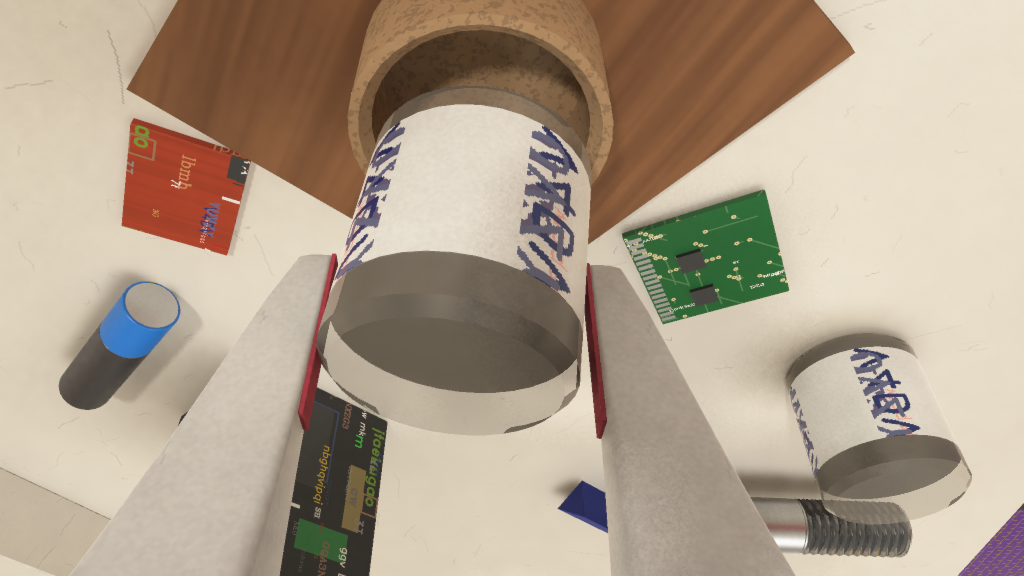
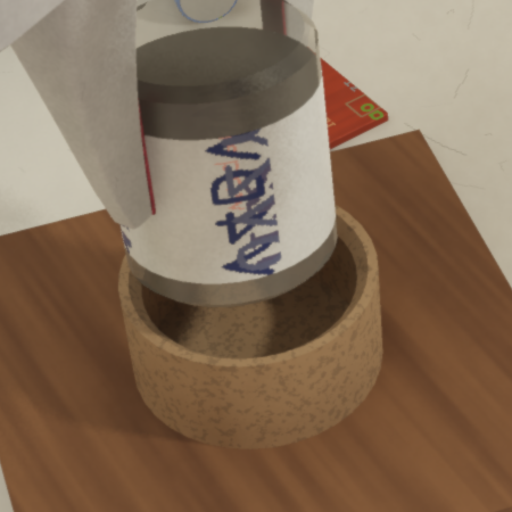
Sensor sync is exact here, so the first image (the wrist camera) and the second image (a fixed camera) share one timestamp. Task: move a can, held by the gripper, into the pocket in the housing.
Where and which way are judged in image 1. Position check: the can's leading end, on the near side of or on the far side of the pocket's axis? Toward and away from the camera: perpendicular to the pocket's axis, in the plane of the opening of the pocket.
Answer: far side
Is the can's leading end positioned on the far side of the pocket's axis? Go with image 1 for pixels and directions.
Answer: yes
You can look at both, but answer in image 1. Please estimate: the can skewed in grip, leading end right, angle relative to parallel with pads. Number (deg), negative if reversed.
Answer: 6
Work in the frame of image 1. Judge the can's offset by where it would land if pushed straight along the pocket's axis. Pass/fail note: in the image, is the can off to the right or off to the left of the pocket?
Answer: Off to the right
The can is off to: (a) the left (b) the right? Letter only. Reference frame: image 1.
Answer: b
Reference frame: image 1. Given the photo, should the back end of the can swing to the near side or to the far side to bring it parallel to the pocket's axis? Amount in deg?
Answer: 6° to the near side
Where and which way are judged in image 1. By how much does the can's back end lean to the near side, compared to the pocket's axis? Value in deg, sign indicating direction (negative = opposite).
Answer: -6
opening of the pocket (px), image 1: (480, 138)
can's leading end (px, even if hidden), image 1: (484, 165)
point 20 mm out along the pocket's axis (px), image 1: (478, 218)
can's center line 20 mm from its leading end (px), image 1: (467, 257)
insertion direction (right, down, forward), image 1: [0.00, -0.75, 0.66]
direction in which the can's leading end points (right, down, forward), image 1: [0.11, -0.80, 0.58]
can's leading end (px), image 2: (233, 251)
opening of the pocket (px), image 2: (248, 272)
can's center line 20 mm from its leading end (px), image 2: (219, 152)
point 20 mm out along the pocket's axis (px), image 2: (238, 184)
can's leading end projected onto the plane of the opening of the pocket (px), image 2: (235, 270)
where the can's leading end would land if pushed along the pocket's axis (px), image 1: (484, 148)
